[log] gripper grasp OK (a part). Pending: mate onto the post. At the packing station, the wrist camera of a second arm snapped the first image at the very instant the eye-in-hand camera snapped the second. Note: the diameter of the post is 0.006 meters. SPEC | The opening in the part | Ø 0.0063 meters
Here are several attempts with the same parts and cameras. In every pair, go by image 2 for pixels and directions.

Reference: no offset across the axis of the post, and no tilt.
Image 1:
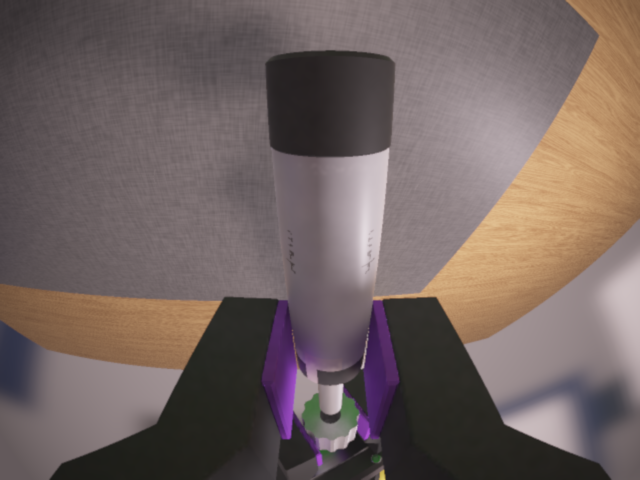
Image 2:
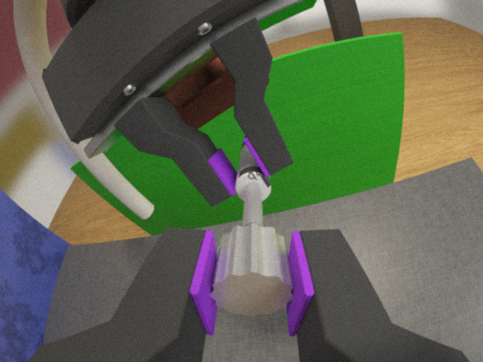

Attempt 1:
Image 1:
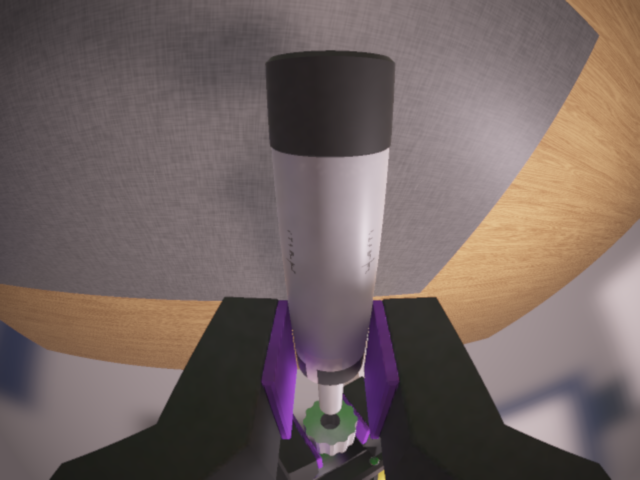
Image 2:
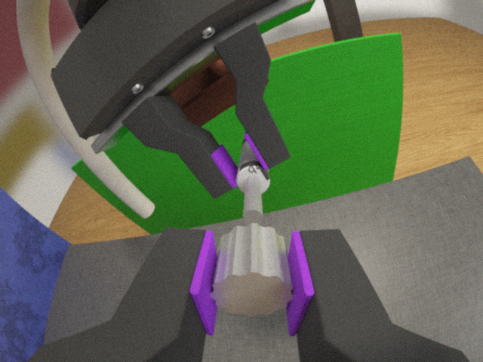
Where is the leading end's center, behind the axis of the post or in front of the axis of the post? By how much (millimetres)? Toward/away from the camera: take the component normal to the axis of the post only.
0 mm

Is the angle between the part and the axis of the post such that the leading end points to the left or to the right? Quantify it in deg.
0.0°

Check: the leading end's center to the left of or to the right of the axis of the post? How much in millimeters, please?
0 mm
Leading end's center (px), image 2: [252, 250]
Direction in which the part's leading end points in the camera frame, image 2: [0.02, -0.44, 0.90]
